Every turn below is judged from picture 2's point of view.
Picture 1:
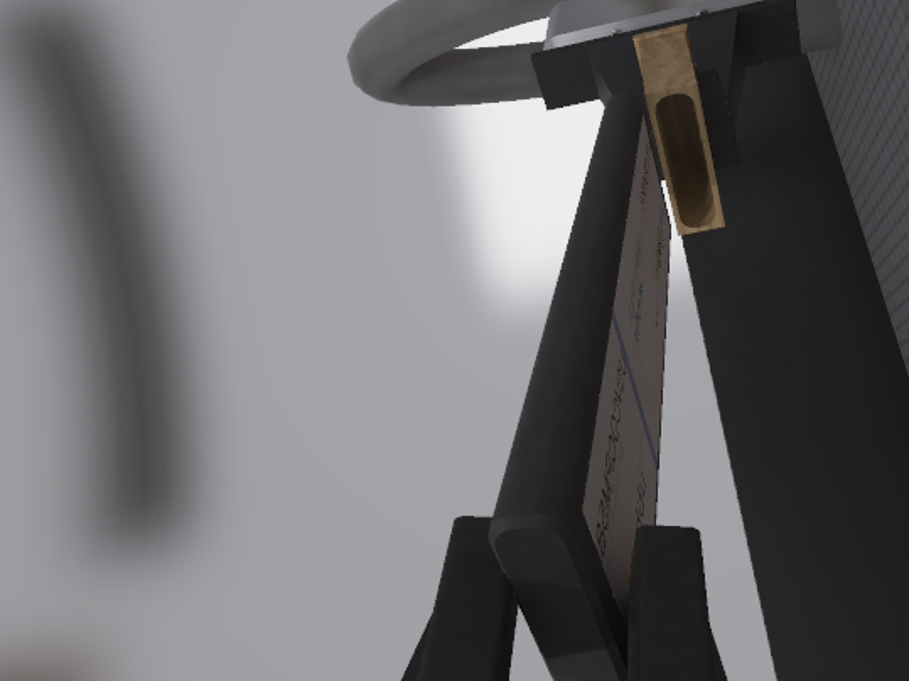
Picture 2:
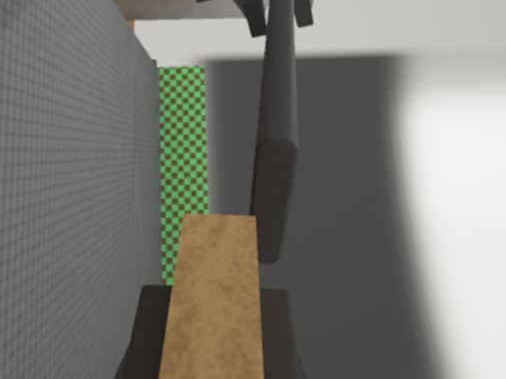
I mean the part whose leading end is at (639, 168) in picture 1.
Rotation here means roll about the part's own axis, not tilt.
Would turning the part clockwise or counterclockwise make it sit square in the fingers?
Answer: Counterclockwise
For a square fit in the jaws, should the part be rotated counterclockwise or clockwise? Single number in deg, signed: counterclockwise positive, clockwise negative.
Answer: 17
